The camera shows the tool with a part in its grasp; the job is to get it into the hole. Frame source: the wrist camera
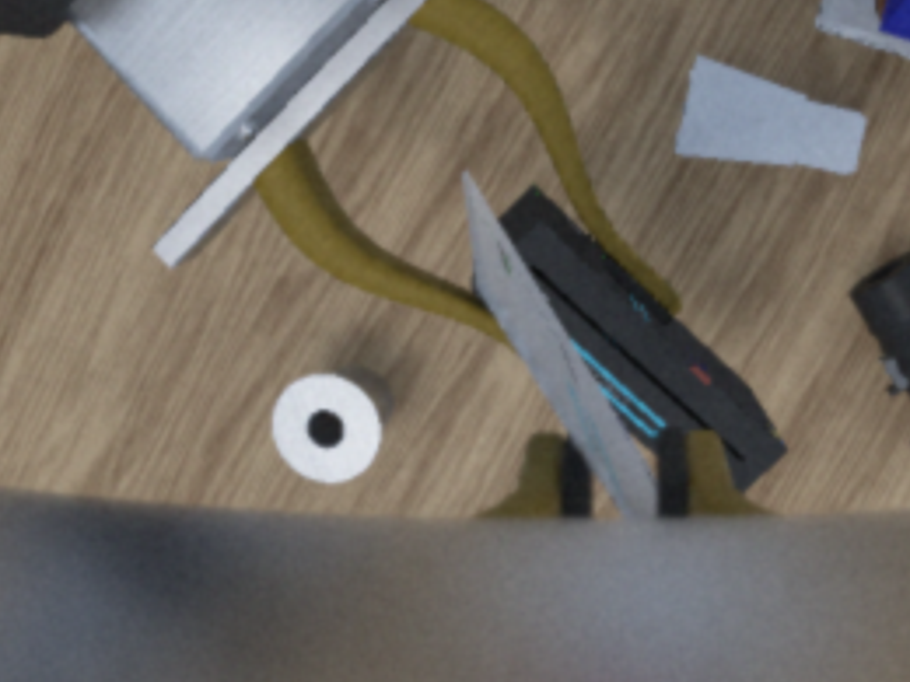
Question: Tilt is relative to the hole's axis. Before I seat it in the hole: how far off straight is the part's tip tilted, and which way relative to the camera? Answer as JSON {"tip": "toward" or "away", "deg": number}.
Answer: {"tip": "away", "deg": 3}

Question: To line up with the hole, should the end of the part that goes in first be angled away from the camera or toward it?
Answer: toward

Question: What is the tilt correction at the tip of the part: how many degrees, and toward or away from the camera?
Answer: 3° toward the camera

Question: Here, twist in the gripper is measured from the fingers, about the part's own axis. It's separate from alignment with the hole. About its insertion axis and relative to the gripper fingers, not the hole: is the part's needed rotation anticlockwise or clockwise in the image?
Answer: clockwise

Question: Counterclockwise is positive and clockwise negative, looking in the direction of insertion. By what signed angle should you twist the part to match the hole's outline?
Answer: +15°

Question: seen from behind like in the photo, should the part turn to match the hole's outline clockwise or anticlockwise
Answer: anticlockwise

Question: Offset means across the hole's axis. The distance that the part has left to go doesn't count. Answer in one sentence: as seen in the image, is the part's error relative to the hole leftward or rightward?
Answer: Its error is leftward.

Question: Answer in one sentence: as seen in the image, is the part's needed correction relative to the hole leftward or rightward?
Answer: Its needed correction is rightward.

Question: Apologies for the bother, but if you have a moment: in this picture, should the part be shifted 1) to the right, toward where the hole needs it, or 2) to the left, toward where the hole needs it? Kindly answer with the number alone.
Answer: 1

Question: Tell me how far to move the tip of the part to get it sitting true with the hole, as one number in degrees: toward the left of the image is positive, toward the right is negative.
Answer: -3°

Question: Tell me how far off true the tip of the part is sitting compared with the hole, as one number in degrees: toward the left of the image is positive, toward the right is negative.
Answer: 3°

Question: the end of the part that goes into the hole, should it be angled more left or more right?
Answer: right

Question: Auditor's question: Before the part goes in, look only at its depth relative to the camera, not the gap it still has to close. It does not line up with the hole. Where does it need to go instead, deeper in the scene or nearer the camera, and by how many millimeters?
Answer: Deeper in the scene, 21.0 mm

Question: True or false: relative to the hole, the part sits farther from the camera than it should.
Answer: False
